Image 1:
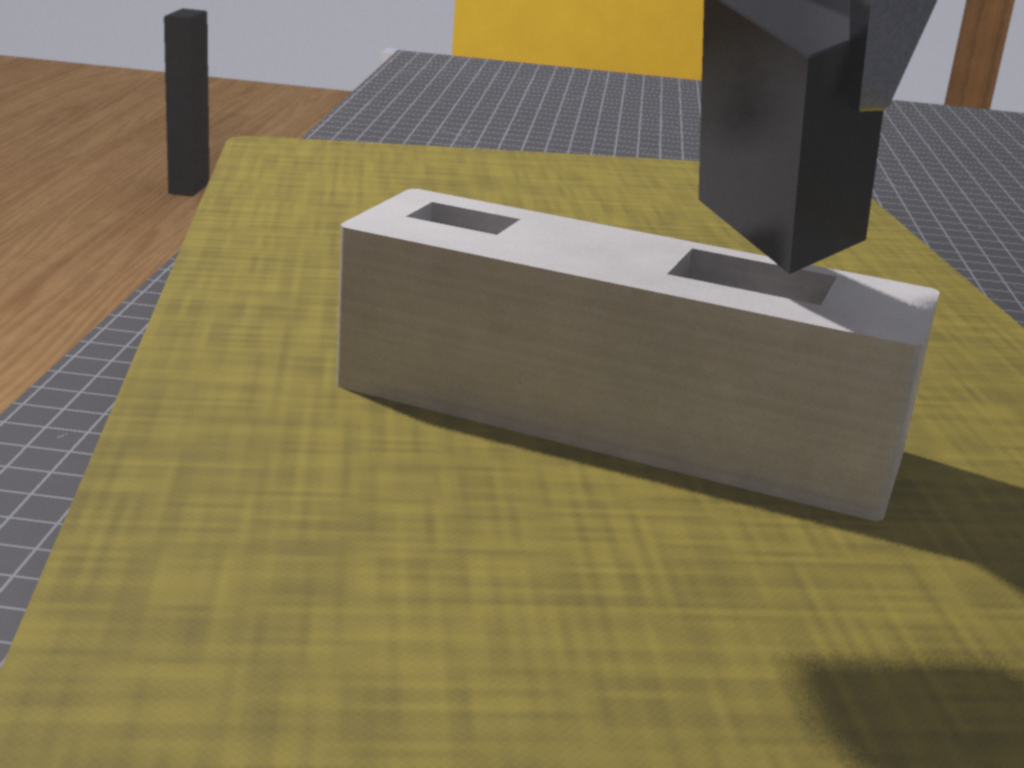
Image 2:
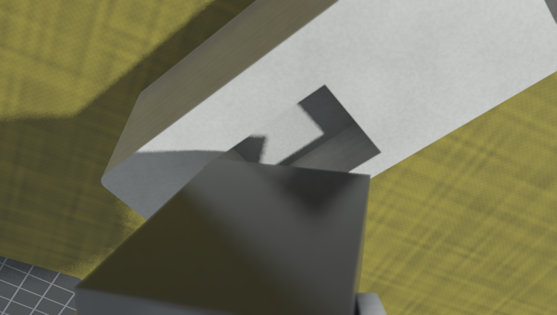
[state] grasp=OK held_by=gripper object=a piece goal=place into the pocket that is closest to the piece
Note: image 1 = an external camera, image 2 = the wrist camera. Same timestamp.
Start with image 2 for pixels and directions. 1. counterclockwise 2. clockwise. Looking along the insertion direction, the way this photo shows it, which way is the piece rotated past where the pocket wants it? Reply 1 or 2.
2
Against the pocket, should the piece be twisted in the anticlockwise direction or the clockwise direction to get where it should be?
anticlockwise
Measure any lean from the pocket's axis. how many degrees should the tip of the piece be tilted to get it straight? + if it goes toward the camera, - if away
+17.8°
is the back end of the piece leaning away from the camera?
no
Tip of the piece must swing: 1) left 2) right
1
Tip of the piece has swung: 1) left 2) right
2
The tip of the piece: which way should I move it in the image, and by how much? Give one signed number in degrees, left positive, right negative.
11.7°
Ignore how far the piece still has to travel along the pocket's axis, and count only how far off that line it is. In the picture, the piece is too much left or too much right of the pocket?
Too much left
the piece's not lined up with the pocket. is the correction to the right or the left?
to the right
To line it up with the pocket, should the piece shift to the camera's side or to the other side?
the camera's side
